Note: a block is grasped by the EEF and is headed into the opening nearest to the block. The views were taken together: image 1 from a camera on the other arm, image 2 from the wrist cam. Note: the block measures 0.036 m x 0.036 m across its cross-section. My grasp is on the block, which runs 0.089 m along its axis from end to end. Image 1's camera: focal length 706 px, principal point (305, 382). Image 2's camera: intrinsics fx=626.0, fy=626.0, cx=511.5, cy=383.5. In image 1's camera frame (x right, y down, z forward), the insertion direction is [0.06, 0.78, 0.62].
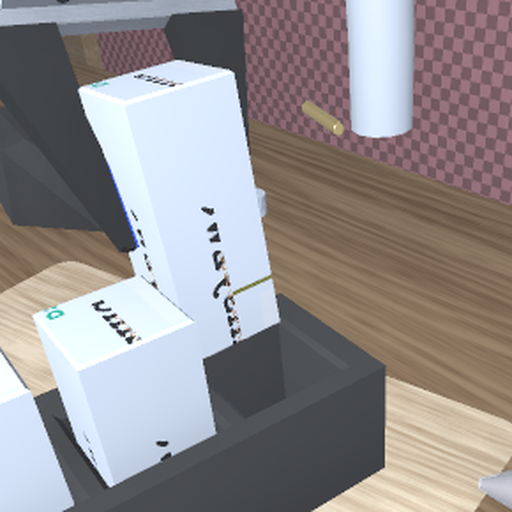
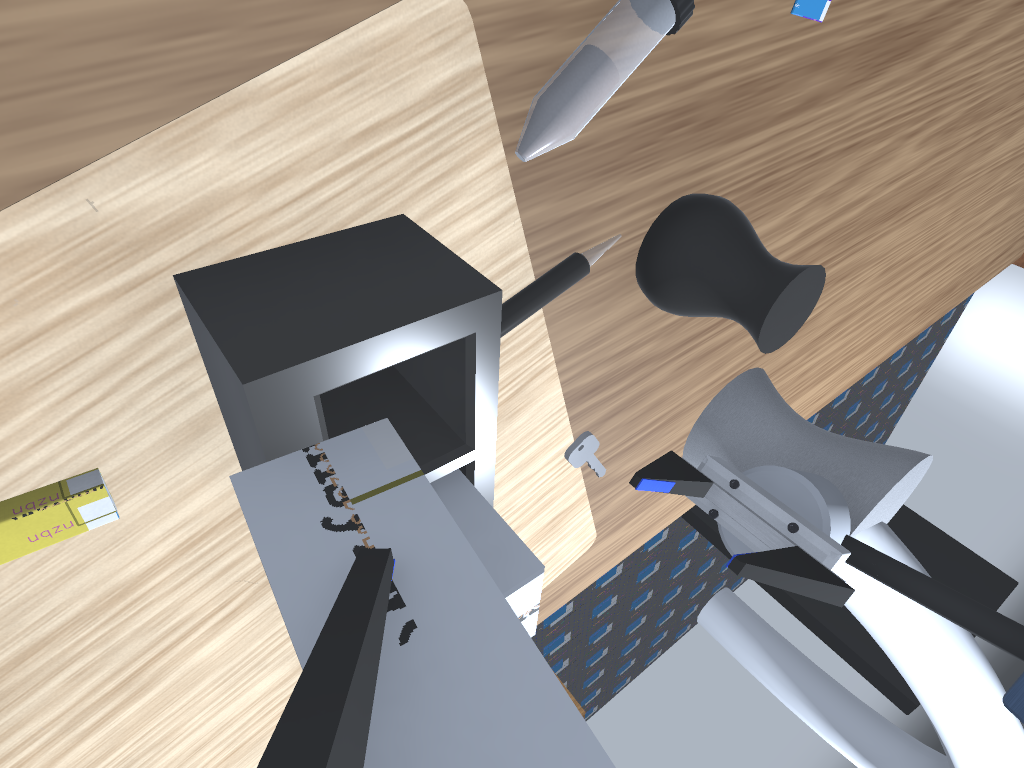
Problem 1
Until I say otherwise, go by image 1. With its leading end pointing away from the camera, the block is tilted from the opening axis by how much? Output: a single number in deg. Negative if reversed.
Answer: -3
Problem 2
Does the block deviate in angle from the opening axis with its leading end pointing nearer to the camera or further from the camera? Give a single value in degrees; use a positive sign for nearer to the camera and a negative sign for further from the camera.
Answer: +3
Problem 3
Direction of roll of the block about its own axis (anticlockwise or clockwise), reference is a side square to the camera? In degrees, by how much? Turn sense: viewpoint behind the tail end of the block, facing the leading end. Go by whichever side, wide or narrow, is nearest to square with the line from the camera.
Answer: Anticlockwise, 23°
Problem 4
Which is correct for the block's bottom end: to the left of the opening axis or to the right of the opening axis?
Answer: Left
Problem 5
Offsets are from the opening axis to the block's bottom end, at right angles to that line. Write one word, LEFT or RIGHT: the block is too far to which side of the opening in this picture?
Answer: LEFT
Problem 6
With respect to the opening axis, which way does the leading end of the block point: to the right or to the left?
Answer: Right
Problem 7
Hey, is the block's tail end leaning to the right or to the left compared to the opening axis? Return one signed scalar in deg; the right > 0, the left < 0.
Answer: -4
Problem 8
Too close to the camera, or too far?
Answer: Too far.
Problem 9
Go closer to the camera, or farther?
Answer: Closer.
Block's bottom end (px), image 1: (215, 325)
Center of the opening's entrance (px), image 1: (263, 362)
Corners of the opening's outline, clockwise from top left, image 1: (187, 358), (277, 318), (341, 365), (246, 413)
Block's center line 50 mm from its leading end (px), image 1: (183, 199)
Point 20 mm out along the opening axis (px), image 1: (257, 315)
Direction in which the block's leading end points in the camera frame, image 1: [0.14, 0.80, 0.58]
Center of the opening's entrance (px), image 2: (406, 427)
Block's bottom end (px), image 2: (322, 492)
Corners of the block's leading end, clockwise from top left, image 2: (233, 474), (382, 419), (391, 505), (265, 560)
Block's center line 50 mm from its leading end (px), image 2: (411, 671)
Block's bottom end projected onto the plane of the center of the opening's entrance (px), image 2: (314, 480)
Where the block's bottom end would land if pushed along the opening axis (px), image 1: (216, 335)
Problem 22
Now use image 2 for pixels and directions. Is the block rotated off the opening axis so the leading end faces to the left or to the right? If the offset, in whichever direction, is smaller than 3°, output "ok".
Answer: Right
